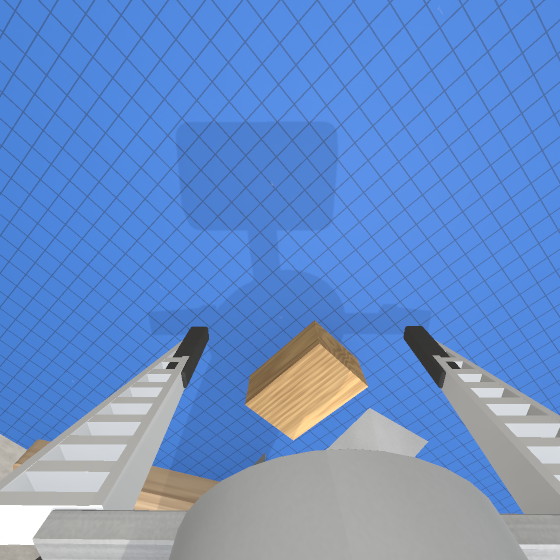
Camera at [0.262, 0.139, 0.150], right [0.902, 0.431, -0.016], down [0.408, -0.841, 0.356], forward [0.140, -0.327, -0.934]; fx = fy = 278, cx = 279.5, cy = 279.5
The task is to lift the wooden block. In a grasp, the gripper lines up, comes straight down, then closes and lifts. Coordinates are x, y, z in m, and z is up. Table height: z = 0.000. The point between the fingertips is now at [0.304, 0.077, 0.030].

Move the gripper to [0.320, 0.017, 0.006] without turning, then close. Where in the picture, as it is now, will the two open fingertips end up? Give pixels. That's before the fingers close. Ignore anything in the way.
[209, 393] and [356, 393]

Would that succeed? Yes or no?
No

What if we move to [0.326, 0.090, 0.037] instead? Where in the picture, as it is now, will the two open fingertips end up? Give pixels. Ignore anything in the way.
[258, 338] and [466, 338]

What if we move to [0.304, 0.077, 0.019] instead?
[214, 322] and [395, 321]

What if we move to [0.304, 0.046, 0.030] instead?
[189, 377] and [370, 377]

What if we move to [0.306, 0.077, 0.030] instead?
[213, 334] and [408, 334]

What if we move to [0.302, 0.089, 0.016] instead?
[220, 299] and [403, 299]

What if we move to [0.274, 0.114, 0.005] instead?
[192, 232] and [377, 230]

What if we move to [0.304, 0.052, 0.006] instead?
[204, 344] and [363, 344]
